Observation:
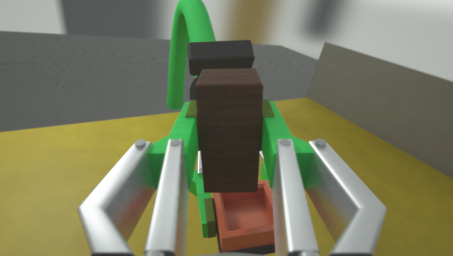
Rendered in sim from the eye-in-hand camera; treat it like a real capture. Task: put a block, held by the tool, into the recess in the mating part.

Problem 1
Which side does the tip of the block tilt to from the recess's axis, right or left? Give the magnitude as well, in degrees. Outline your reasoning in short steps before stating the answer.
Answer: Tip at x=230, y=176
50 mm back along its center line: x=229, y=111
If it were straight, that would be at x=230, y=113
The difference has a component of 1.1 px left
At about 1.66 px/mm, that's 1.1 / 1.66 = 0.7 mm
Its tail end leans asin(0.7 / 50) = 1° that way, so its tip points right
Final answer: right, 1 degree
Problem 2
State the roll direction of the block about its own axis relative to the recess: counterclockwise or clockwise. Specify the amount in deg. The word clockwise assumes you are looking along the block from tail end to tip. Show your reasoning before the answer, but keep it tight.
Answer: Across its tip, its midline runs from x=207, y=176 to x=253, y=176
Matched to the recess, that would run from x=207, y=179 to x=252, y=173
So it's rolled about 10° clockwise
Final answer: clockwise, 10 degrees
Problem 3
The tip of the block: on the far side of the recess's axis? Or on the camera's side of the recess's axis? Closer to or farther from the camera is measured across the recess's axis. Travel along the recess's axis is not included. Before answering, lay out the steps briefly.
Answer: Tip at x=230, y=176, recess at x=248, y=205
Gap along the axis ≈ 24.0 mm
Pushed straight in, it lands at x=230, y=200
Its miss has a component of 4.1 px away from the camera
Scale that way ≈ 1.05 px/mm
Offset = 4.1 / 1.05 = 3.9 mm
Final answer: far side
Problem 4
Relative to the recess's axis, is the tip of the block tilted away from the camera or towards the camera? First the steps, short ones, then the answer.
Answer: If it were straight, the block would be seen about 47° from end-on
It's seen about 50° from end-on
Its tail end leans 50 - 47 = 3° away from the camera, so its tip points towards the camera
Final answer: towards
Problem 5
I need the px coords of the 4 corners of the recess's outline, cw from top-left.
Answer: x=221, y=190, x=263, y=185, x=279, y=221, x=229, y=229
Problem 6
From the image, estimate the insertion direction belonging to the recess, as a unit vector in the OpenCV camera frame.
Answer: [0.01, 0.86, 0.51]
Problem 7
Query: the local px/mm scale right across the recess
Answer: 1.4
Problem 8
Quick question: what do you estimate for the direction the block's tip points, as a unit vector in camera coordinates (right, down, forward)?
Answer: [0.02, 0.88, 0.47]
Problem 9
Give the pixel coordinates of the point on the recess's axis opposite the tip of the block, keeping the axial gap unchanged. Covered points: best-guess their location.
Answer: x=249, y=181
